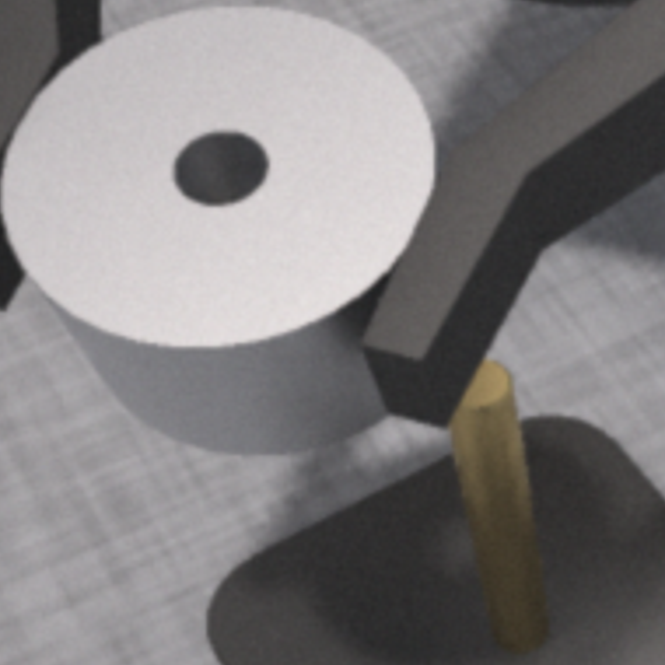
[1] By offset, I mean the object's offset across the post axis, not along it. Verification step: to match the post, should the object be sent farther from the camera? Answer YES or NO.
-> NO
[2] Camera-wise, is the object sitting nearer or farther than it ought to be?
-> farther
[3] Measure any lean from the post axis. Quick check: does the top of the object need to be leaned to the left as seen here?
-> No.
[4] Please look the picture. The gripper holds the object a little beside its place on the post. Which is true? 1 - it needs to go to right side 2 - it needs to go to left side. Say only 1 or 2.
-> 1
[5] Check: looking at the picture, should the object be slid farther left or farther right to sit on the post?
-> Farther right
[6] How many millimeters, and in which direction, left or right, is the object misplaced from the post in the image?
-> 17.7 mm, left
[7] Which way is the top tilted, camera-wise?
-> Toward the camera.
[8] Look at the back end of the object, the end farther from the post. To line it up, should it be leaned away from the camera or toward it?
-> Away
